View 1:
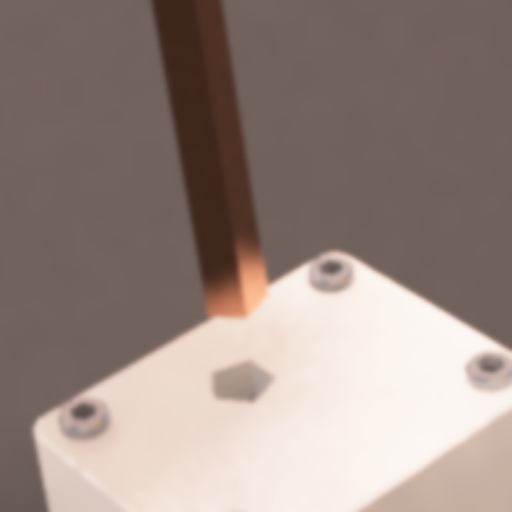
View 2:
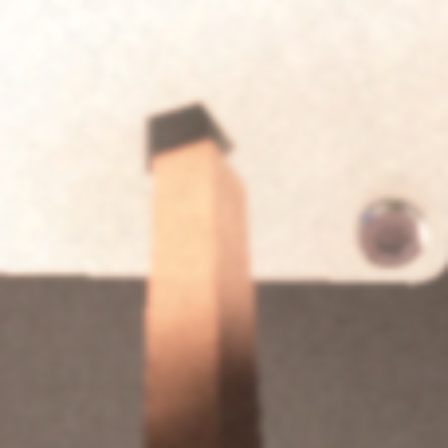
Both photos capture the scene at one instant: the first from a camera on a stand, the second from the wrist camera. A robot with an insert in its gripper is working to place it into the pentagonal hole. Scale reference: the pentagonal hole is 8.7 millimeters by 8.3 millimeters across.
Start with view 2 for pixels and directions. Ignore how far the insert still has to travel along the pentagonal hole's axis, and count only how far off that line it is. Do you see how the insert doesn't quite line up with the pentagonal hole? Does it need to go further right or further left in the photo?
It needs to go further left.
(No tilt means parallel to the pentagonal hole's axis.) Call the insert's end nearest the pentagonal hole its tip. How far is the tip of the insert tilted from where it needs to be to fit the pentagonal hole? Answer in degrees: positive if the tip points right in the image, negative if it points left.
-3°
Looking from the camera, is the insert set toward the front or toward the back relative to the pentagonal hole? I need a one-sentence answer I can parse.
It is set toward the front.
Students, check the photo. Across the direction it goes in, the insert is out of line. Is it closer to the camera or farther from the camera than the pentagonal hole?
Closer
